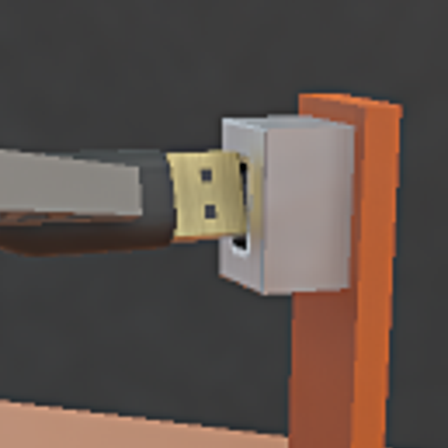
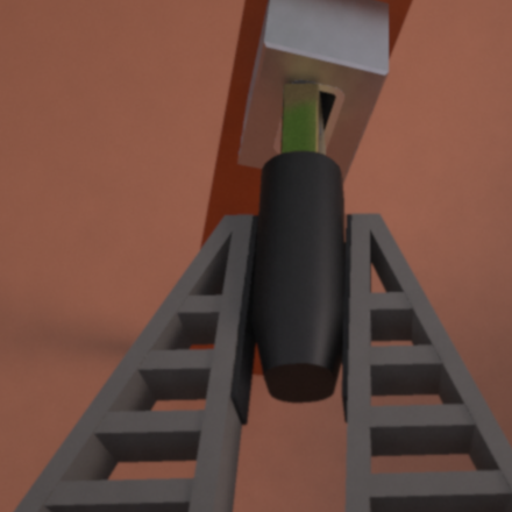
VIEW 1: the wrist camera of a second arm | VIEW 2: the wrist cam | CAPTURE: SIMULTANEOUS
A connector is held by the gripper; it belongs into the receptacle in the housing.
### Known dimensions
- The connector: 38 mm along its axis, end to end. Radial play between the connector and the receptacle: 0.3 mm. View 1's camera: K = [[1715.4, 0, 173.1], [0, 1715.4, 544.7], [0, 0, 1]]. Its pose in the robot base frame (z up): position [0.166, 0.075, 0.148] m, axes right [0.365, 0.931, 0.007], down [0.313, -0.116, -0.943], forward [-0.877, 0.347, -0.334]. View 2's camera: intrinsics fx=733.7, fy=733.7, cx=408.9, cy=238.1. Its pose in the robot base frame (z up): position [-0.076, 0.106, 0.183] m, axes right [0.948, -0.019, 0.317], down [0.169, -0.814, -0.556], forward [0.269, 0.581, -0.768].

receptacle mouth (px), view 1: (240, 205)
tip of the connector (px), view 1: (237, 194)
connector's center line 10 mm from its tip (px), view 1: (174, 198)
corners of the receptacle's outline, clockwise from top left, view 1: (234, 160), (248, 164), (246, 251), (233, 245)
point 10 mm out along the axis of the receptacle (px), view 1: (177, 209)
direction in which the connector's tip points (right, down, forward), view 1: [0.91, -0.13, 0.39]
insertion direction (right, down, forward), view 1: [0.93, -0.12, 0.35]
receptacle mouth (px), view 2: (307, 122)
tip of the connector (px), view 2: (305, 115)
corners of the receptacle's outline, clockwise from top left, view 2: (298, 85), (337, 94), (315, 156), (280, 149)
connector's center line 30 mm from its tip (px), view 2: (301, 313)
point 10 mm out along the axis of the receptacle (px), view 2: (303, 179)
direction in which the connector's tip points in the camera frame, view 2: [-0.07, -0.82, 0.57]
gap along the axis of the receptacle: 0.3 mm
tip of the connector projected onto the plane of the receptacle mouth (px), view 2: (305, 114)
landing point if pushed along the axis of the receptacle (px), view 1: (239, 194)

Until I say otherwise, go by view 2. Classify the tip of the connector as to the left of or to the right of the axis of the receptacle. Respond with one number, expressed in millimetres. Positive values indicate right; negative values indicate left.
-0.4

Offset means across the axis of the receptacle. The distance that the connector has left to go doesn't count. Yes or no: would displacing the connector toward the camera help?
No

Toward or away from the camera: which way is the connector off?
Toward the camera

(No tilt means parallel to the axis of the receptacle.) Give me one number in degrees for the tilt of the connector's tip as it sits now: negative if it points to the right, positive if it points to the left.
+3°

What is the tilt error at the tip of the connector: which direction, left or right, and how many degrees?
Left, 3°

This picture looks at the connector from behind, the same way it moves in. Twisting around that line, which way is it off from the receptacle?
Counterclockwise.
